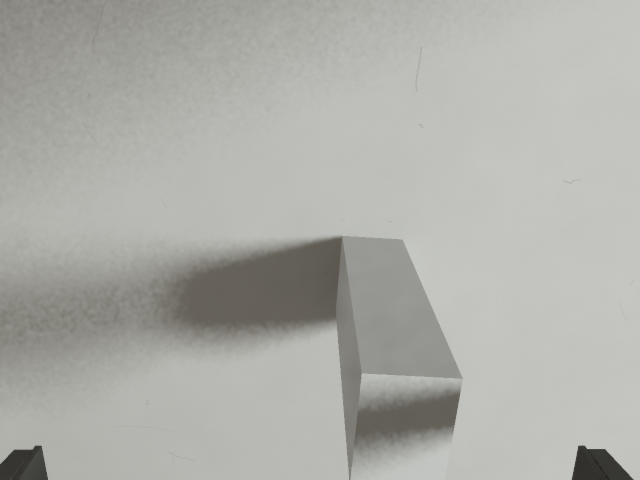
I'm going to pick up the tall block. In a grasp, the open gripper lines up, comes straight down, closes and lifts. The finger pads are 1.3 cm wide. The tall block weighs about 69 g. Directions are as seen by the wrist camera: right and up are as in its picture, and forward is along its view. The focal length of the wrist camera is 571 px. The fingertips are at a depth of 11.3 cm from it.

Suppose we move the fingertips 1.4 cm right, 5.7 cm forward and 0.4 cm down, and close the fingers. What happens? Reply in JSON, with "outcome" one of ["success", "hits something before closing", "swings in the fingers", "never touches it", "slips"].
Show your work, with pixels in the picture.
Open fingertips: (187, 408) and (536, 408)
Their height above the table: 7.0 cm
Way in: clear.
The fingers overlap it by 2.7 cm from their tips.
Width at the pads: 2.5 cm
Once gripped, the pads press on it head-on.
Weight: about 69 g
Center of mass: (381, 335), 1.4 cm horizontally from the middle of where it's gripped
The pads can hold that.
Answer: {"outcome": "success"}

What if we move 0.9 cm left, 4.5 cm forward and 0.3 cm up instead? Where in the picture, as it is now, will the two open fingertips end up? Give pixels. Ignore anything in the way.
(91, 392) and (466, 392)

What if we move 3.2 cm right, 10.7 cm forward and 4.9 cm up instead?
(262, 230) and (532, 231)
